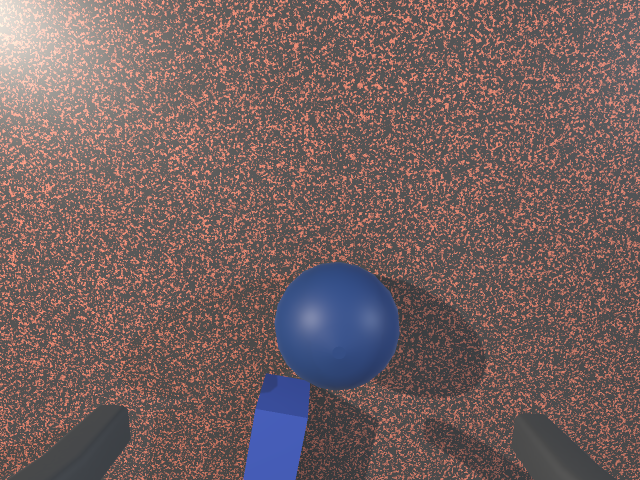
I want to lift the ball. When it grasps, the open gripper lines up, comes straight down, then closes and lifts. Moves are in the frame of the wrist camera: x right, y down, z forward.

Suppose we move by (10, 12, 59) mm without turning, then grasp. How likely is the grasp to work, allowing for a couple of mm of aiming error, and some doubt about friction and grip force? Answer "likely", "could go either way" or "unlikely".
unlikely

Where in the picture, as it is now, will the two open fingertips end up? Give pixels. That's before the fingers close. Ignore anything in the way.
(223, 384) and (465, 389)

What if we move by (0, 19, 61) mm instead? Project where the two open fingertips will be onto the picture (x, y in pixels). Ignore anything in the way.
(202, 399) and (440, 404)

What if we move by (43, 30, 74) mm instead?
(302, 410) and (524, 415)

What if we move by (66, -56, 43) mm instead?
(359, 223) and (629, 227)

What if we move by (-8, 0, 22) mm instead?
(140, 392) and (455, 398)

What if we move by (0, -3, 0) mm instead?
(129, 413) and (513, 421)
